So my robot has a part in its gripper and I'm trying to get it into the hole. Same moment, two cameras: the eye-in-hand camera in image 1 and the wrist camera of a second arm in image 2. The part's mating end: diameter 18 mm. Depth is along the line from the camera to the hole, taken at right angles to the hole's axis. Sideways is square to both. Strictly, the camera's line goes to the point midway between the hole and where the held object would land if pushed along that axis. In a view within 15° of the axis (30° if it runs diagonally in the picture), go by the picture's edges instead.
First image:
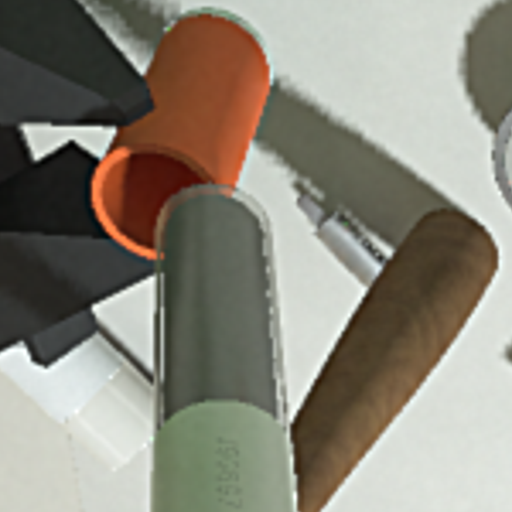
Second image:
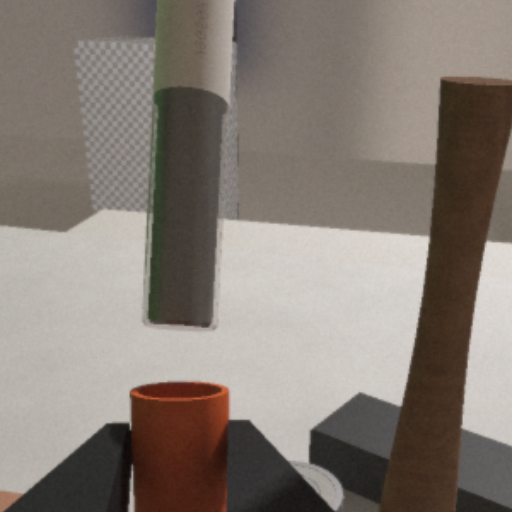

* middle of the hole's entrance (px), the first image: [158, 203]
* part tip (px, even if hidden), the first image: [214, 231]
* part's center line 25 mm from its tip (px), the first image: [217, 324]
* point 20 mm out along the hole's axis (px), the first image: [130, 270]
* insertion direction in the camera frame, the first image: [0.05, -0.70, 0.72]
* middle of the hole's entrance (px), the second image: [180, 390]
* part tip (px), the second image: [180, 328]
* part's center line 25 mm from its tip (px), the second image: [185, 224]
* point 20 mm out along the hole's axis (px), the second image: [178, 300]
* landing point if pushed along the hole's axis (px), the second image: [181, 380]
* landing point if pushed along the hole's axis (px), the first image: [228, 190]
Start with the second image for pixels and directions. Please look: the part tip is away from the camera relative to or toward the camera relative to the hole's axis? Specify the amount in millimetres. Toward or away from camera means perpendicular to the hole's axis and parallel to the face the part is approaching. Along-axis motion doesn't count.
13 mm away
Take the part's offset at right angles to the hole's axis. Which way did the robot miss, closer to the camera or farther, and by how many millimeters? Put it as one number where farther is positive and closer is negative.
+13 mm
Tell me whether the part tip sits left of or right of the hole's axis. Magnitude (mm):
0 mm
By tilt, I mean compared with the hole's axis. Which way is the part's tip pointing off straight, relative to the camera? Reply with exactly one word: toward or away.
toward
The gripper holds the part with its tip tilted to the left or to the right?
The tip is tilted to the left.
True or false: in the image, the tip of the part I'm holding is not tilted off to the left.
False
